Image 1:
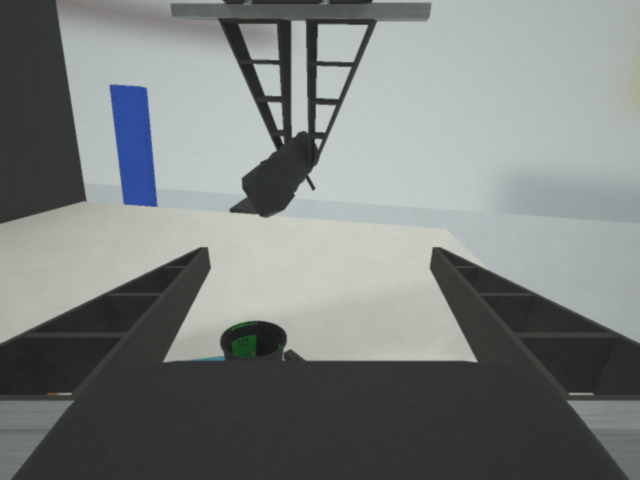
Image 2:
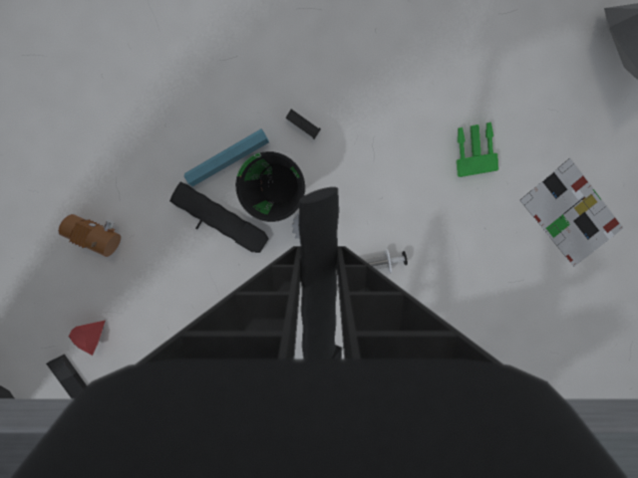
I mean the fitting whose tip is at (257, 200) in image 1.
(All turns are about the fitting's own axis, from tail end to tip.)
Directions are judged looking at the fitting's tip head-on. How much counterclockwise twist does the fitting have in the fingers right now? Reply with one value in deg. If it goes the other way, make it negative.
30
